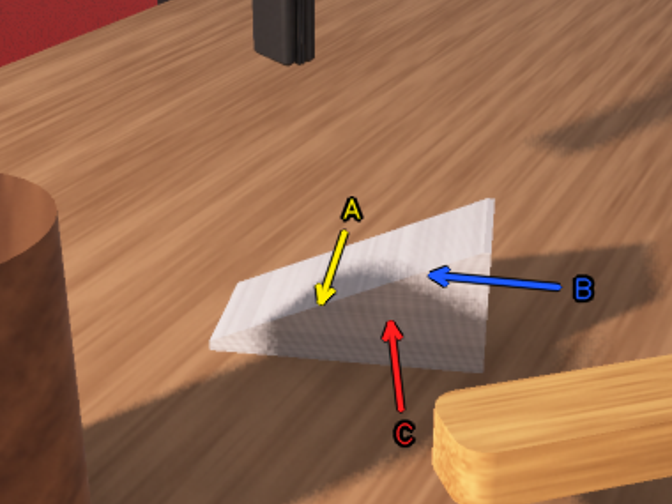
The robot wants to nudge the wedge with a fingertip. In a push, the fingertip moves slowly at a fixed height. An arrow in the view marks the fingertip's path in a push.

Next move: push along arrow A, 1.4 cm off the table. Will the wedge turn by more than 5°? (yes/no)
yes
